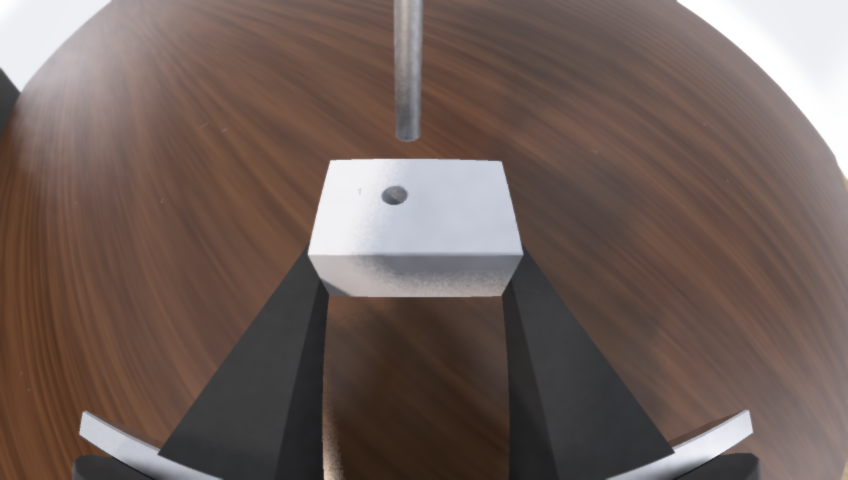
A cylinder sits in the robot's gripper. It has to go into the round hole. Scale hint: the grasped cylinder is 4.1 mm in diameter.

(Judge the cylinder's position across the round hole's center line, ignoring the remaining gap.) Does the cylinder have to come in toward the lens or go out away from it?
in
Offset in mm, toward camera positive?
-5.5 mm
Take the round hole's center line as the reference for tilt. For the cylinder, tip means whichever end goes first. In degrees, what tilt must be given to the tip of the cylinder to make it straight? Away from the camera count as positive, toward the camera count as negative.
+14.0°
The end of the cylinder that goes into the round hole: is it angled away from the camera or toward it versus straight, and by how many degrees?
Toward the camera, 14.0°
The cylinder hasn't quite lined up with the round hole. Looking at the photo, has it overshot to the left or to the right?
It has overshot to the right.
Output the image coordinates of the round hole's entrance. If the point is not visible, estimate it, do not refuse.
[394, 194]
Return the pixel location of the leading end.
[408, 137]
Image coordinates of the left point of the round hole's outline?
[381, 195]
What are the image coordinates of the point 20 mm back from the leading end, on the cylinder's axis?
[408, 17]
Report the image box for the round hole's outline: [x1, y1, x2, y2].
[381, 185, 407, 204]
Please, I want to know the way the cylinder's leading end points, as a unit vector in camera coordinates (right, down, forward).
[-0.02, 0.75, 0.67]
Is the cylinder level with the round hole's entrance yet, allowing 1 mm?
No
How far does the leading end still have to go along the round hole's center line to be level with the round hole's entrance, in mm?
8.2 mm
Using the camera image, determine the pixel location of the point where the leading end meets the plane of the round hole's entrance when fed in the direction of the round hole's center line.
[408, 172]
